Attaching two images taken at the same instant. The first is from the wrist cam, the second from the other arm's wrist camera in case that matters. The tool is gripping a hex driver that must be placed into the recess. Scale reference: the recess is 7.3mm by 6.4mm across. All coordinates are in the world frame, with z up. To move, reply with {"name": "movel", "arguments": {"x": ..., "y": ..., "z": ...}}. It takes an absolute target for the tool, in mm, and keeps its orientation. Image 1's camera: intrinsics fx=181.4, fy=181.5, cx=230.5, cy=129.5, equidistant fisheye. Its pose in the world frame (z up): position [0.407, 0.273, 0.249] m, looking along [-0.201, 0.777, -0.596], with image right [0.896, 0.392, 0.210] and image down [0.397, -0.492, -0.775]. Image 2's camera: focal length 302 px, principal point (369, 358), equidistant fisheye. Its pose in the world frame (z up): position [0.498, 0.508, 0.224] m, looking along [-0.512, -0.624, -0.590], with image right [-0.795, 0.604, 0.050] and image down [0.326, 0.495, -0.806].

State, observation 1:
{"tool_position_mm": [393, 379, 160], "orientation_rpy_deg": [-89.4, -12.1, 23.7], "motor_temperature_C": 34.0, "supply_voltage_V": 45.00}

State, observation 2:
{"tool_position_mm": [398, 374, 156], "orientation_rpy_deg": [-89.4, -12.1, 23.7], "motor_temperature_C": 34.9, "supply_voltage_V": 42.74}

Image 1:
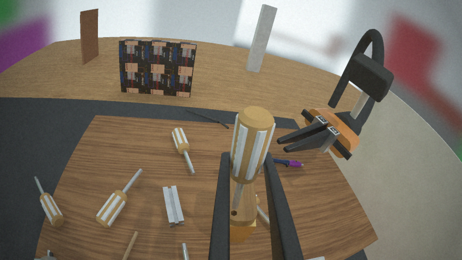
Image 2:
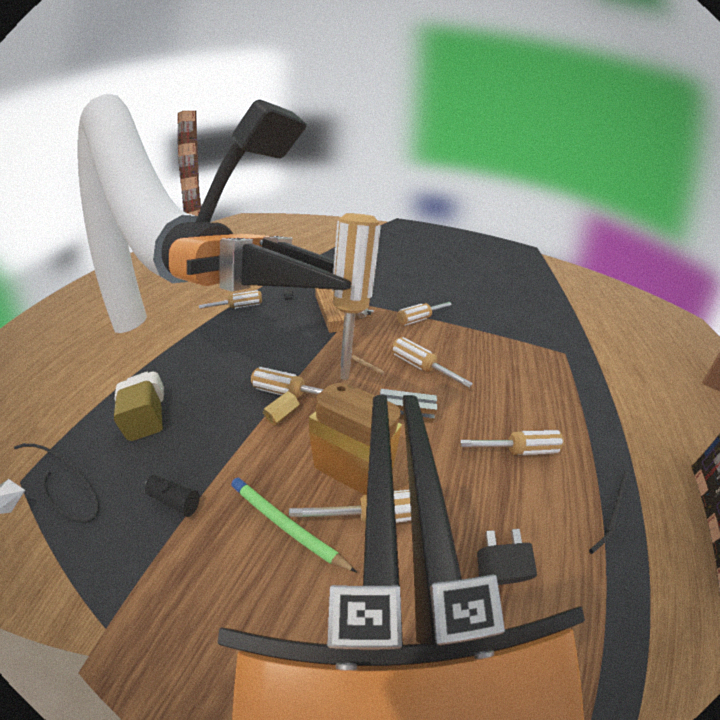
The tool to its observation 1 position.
{"name": "movel", "arguments": {"x": 393, "y": 379, "z": 160}}
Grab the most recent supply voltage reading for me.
42.74 V
